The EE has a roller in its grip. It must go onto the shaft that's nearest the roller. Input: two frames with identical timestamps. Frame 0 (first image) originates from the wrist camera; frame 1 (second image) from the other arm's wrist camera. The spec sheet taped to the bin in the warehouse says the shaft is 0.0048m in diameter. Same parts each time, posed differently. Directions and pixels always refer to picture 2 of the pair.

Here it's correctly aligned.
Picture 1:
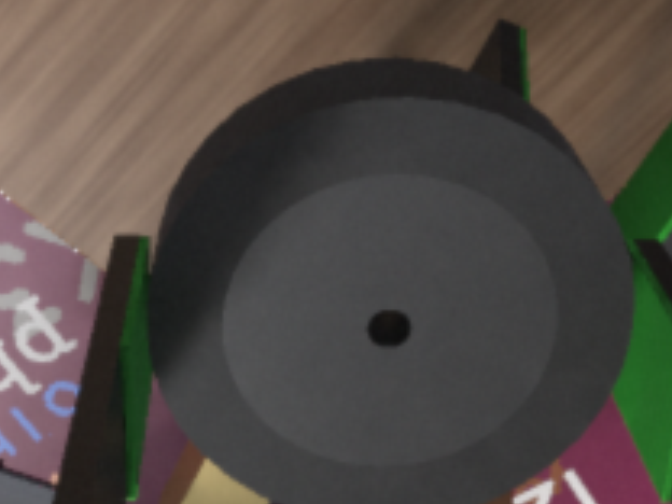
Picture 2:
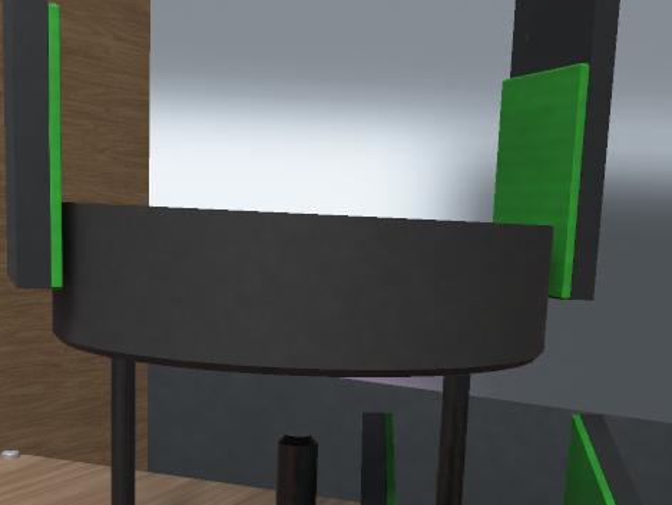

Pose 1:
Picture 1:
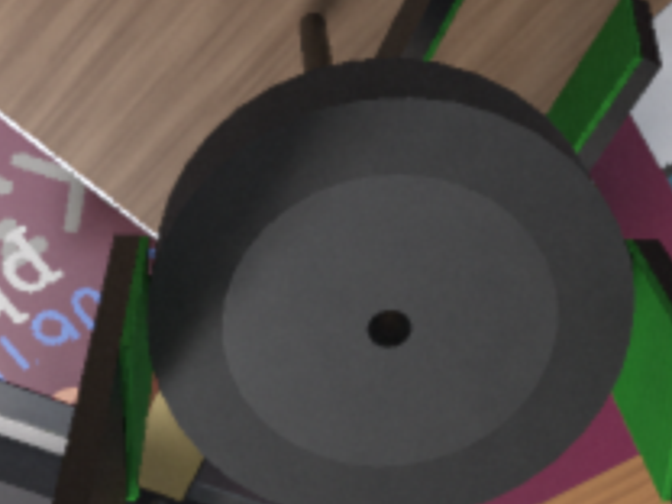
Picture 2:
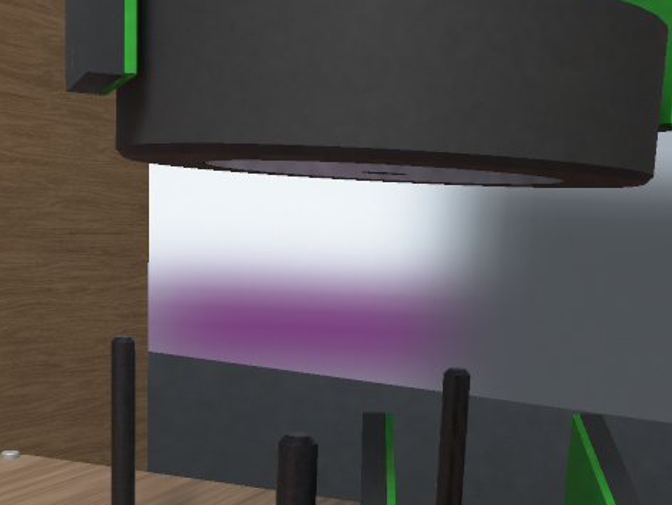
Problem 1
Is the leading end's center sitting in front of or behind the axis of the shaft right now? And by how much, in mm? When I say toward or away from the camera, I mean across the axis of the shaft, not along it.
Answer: in front, 7 mm
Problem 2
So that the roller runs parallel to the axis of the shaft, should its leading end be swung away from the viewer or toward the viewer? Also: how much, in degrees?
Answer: 0 deg
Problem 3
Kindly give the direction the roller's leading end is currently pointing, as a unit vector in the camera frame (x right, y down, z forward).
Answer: [-0.05, 0.98, 0.20]

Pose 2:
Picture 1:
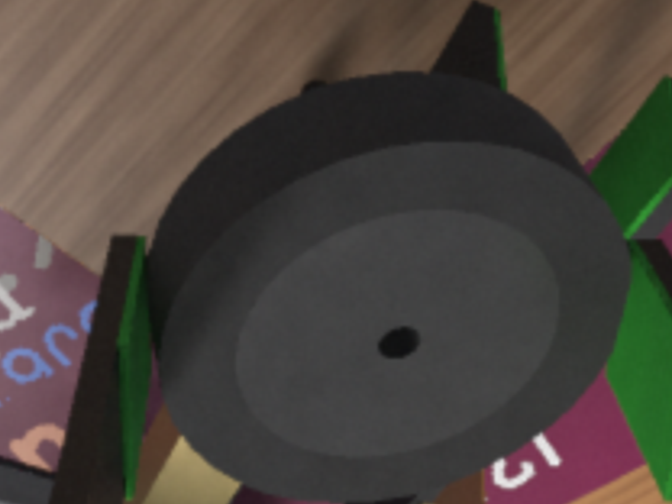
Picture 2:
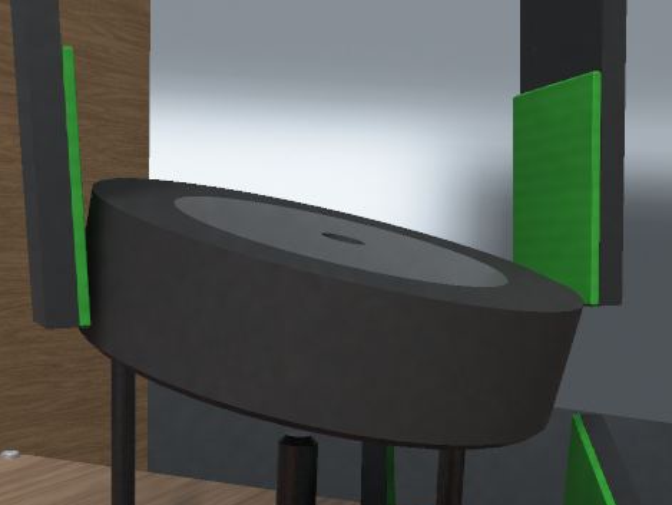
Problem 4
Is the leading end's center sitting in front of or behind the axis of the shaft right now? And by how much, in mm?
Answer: 0 mm
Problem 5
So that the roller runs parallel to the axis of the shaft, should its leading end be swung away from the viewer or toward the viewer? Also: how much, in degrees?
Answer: toward, 7 deg
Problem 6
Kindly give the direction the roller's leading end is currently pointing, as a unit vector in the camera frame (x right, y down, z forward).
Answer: [-0.23, 0.93, 0.29]

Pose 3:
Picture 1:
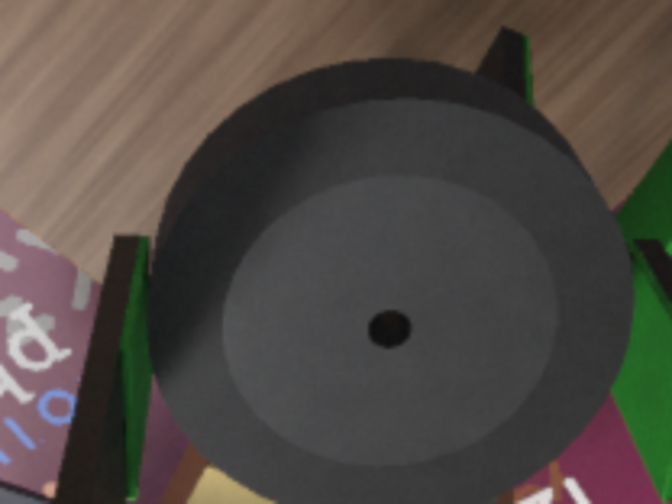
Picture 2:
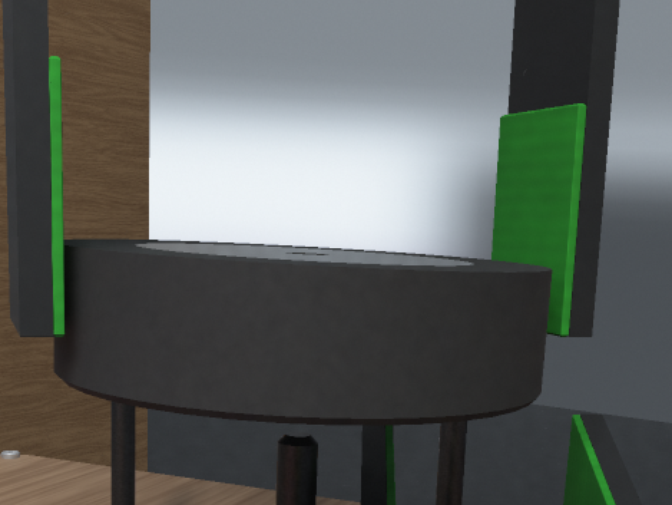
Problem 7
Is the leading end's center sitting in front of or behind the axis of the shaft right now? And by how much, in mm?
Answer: 0 mm
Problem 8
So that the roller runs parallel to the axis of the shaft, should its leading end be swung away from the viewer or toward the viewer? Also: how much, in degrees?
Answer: 0 deg
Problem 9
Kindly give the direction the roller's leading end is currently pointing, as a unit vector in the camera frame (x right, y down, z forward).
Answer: [-0.06, 0.98, 0.20]
